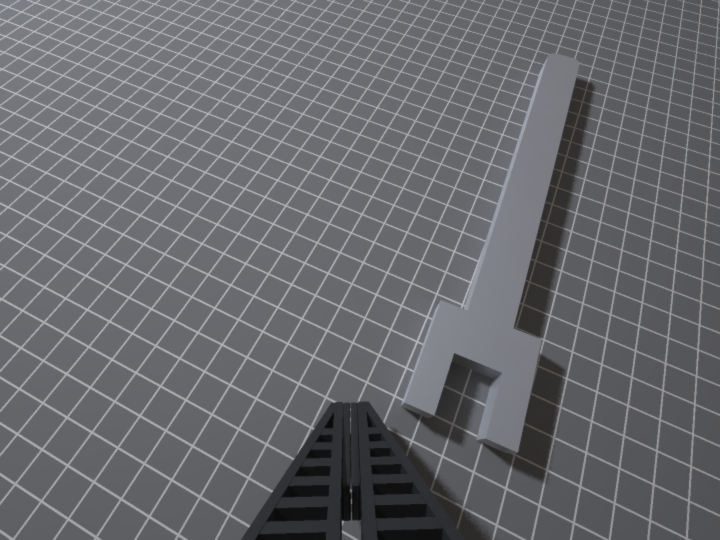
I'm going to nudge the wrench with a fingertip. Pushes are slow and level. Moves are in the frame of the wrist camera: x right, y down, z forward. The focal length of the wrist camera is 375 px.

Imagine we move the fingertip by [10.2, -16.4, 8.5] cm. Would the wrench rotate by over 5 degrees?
No.

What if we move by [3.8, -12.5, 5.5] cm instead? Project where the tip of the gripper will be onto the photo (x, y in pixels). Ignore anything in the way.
[436, 97]
